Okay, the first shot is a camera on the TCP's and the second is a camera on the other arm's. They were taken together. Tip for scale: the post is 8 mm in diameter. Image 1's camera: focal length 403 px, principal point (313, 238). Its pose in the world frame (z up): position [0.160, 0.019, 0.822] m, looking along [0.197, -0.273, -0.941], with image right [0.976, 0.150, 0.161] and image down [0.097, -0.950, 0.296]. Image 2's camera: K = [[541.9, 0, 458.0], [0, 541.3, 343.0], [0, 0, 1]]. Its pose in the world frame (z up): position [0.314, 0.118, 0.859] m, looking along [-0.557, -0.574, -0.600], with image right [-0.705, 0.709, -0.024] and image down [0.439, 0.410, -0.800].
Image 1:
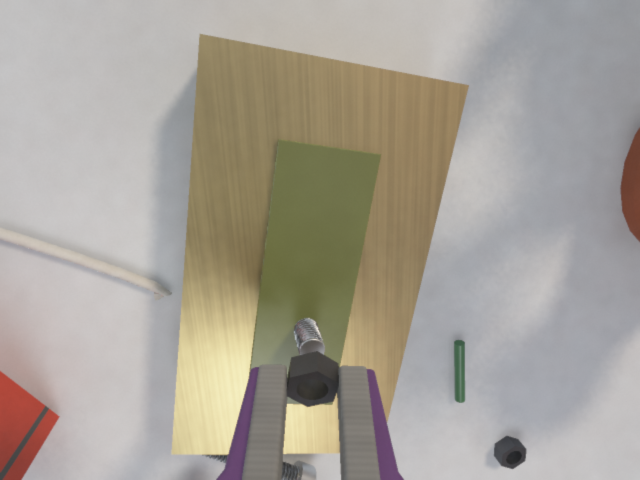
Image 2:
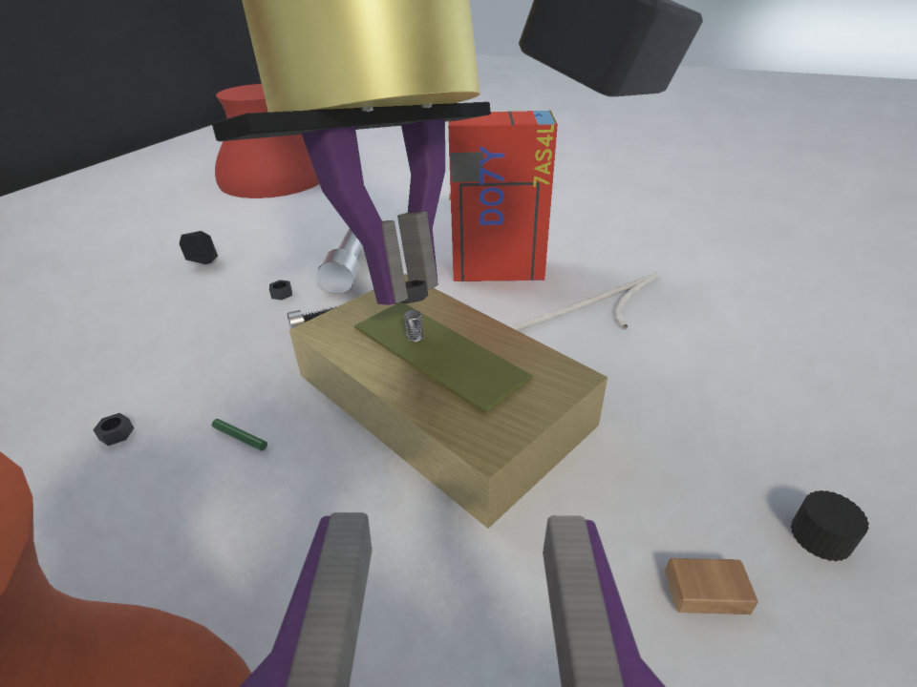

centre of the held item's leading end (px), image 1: (312, 368)
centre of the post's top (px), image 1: (312, 350)
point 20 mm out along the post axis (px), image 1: (325, 397)
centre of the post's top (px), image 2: (413, 314)
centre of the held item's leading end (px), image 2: (412, 299)
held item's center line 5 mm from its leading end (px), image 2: (410, 288)
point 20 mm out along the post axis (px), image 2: (409, 275)
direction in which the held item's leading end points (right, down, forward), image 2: [0.13, 0.93, 0.34]
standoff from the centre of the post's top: 7 mm
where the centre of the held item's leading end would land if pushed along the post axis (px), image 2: (413, 312)
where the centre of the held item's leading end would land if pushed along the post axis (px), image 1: (308, 353)
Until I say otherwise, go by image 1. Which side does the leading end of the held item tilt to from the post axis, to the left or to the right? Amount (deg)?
right, 13 degrees
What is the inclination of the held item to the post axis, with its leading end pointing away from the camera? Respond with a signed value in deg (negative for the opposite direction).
-13
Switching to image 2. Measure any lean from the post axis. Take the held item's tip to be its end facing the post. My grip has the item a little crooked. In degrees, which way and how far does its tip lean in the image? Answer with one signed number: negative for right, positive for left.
-5°
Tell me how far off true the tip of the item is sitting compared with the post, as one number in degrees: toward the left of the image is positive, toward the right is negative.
-5°
